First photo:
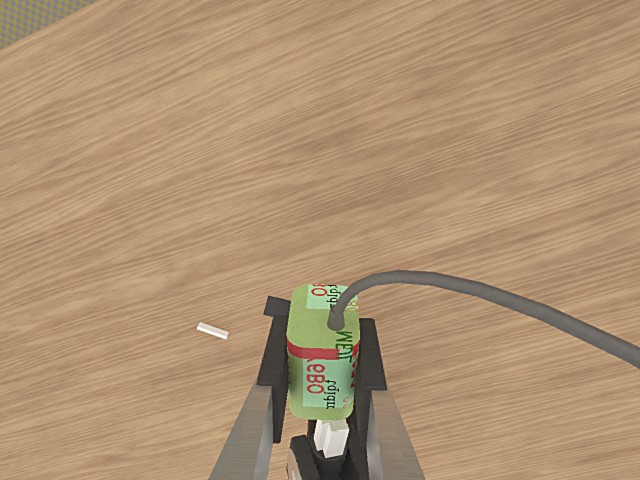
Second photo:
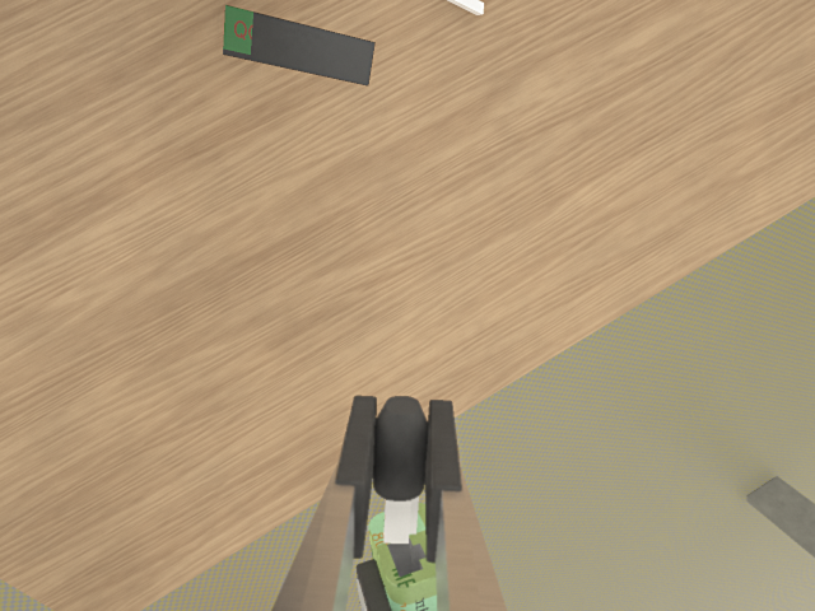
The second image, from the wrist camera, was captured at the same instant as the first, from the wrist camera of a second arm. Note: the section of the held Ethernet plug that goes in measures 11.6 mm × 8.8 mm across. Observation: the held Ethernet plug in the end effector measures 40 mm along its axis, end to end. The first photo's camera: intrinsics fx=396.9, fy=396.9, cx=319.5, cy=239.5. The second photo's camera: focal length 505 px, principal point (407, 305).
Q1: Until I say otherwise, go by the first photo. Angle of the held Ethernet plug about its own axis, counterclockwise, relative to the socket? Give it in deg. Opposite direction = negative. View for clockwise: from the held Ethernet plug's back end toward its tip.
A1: -18
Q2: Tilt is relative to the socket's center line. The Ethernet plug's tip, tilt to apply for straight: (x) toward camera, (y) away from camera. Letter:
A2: x
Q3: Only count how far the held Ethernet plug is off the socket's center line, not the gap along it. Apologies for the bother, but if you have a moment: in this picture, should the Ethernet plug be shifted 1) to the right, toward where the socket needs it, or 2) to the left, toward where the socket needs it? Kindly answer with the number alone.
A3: 2
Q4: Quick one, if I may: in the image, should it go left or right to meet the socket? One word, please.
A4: left
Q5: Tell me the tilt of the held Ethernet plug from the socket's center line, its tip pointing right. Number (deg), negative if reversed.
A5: 6
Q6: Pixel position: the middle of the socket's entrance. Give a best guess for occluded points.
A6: (332, 395)
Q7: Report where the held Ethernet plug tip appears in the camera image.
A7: (335, 416)
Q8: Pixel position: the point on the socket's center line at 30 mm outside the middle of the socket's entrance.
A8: (329, 446)
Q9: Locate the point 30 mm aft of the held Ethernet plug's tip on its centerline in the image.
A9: (323, 465)
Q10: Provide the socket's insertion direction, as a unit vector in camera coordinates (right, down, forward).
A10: [0.02, -0.85, -0.52]
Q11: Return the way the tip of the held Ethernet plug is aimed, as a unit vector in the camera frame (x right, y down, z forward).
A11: [0.13, -0.87, -0.48]
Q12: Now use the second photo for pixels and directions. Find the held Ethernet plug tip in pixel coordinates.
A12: (396, 527)
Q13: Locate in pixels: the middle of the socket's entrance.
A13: (404, 556)
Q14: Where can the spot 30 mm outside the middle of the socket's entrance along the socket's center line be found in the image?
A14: (396, 472)
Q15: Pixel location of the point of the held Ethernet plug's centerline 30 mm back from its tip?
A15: (401, 437)
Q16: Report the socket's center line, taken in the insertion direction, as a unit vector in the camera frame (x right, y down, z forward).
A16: [0.07, 0.93, 0.36]
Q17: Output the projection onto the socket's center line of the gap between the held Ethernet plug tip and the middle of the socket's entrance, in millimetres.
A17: 11 mm
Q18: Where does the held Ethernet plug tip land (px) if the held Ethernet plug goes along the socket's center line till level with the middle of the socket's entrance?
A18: (399, 558)
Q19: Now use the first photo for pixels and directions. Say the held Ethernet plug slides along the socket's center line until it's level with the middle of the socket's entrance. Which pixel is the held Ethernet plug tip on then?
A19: (336, 395)
